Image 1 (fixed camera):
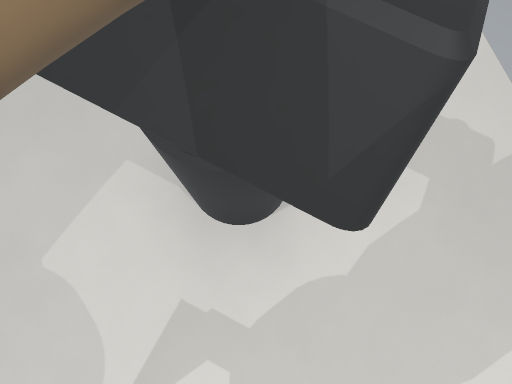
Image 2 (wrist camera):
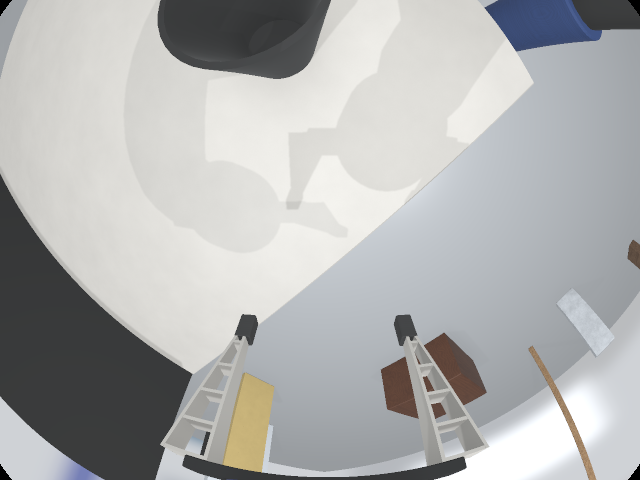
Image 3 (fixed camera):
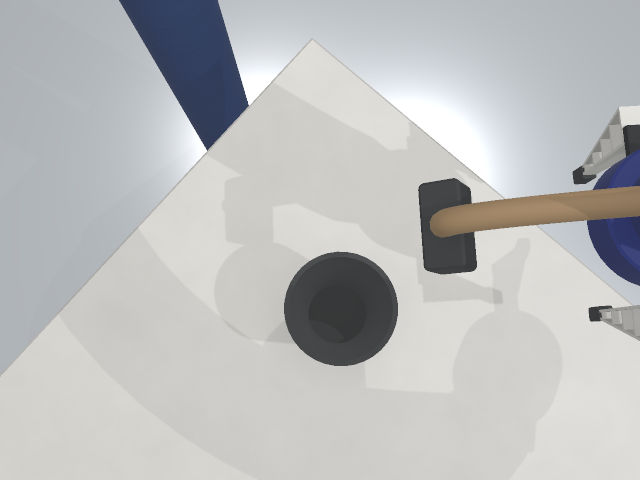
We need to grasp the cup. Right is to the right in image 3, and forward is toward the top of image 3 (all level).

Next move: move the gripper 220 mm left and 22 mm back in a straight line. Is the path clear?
No.
